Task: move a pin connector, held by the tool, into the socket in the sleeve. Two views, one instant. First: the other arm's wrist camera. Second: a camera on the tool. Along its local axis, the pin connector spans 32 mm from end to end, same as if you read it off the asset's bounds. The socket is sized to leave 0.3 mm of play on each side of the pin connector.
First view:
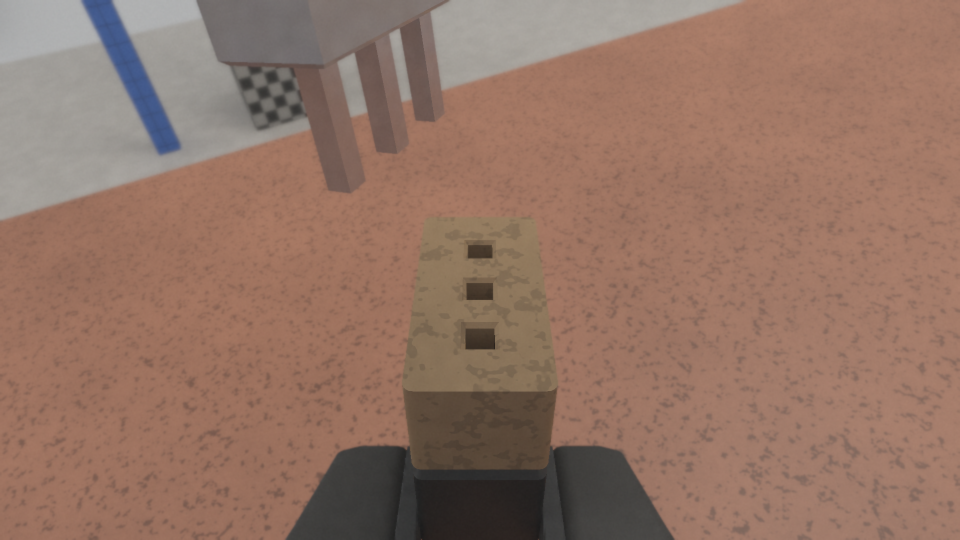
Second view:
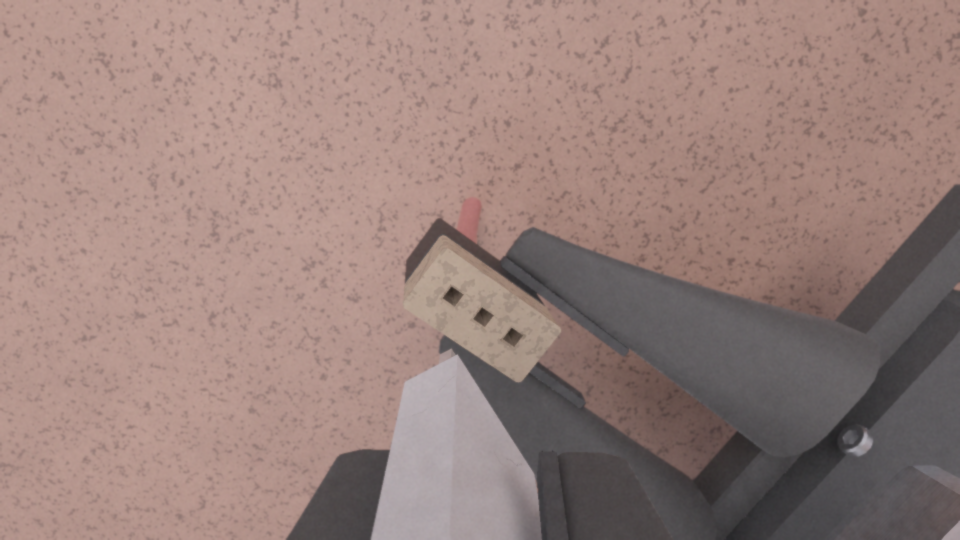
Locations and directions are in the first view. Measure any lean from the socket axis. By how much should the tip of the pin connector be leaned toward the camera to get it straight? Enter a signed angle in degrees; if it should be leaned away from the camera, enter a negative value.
-3°
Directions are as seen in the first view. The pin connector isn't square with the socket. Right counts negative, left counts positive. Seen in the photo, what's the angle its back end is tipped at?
6°
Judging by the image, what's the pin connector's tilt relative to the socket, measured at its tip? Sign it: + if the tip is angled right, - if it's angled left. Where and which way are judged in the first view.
6°
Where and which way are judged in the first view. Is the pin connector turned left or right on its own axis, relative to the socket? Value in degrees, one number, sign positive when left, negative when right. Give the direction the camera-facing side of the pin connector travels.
+23
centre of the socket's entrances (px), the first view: (479, 288)
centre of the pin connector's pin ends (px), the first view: (393, 148)
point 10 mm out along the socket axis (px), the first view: (479, 170)
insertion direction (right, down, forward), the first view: [0.00, 0.79, 0.61]
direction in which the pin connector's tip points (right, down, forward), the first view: [0.10, 0.81, 0.58]
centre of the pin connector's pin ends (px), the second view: (471, 391)
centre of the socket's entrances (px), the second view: (483, 317)
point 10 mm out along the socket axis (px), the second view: (493, 346)
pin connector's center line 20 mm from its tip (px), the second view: (471, 514)
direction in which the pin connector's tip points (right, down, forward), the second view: [-0.02, -0.31, 0.95]
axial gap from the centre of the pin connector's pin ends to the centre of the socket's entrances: 12 mm
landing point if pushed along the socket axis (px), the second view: (463, 351)
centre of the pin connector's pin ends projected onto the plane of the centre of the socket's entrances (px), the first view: (407, 293)
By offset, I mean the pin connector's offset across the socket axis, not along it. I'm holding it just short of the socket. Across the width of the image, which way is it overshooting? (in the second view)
To the left.
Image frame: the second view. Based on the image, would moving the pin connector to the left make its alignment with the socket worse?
Yes
